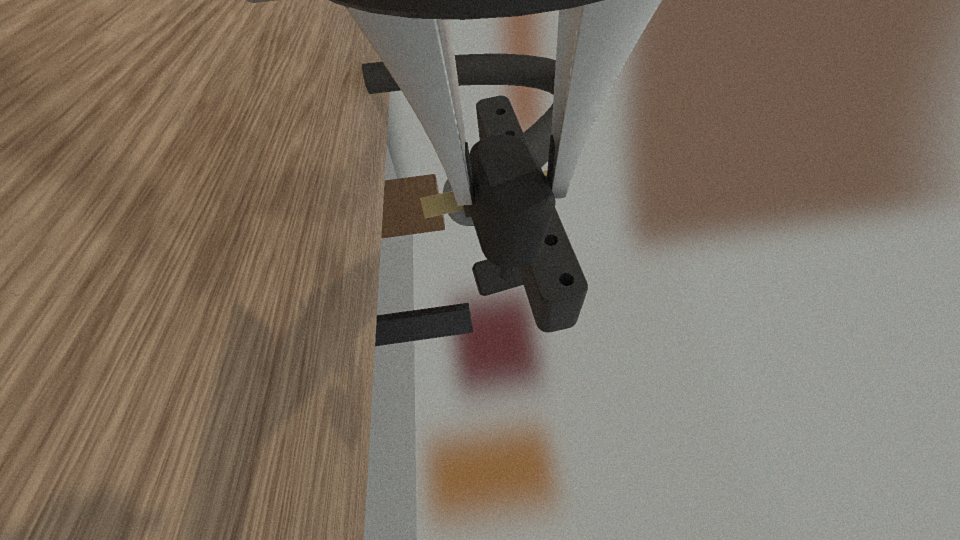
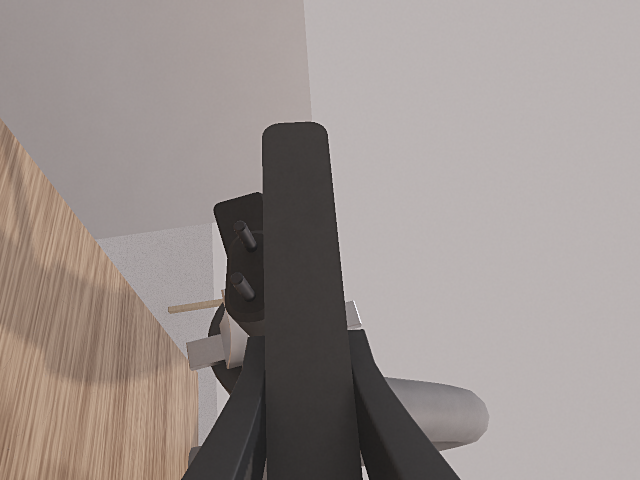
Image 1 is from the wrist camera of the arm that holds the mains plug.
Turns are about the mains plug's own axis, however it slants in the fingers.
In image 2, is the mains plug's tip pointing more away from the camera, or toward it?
toward
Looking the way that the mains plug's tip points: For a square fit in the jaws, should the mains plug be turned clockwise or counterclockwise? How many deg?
clockwise, 13.6 deg
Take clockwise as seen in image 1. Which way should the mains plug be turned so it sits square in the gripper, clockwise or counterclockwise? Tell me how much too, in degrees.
clockwise, 13.6 deg
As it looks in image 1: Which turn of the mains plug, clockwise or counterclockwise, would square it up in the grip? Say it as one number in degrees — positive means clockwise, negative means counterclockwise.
13.6
